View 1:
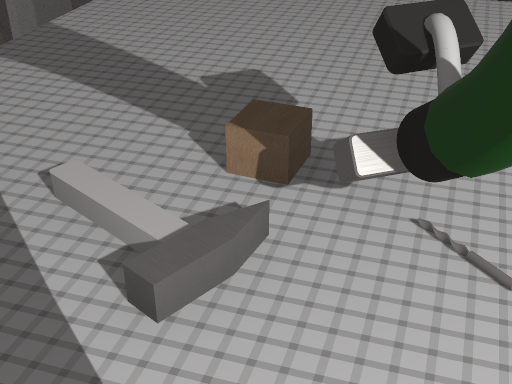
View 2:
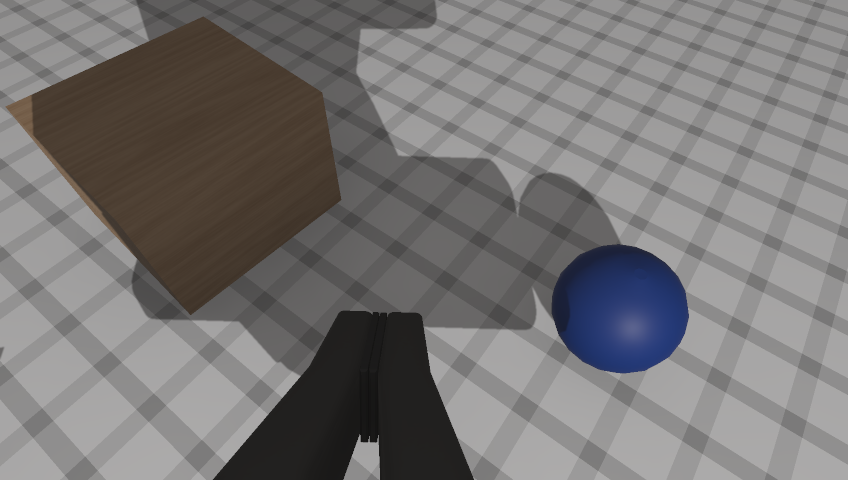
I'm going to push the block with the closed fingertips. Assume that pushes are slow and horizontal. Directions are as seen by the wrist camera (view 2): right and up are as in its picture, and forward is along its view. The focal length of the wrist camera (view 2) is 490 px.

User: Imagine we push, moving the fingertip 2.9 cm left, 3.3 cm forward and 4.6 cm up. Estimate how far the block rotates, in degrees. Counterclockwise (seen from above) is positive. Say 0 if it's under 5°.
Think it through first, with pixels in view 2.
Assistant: The push goes from [379, 343] to [300, 178].
In view 2, it goes mostly up.
The center of mass is at [197, 159]. Projected to the push's height, it's at [209, 185].
The push's line passes right of the center of mass.
Pushing up, right of the center of mass, turns it counterclockwise.
Answer: 23

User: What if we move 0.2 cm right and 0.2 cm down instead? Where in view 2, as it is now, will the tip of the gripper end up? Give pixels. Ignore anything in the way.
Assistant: [387, 351]
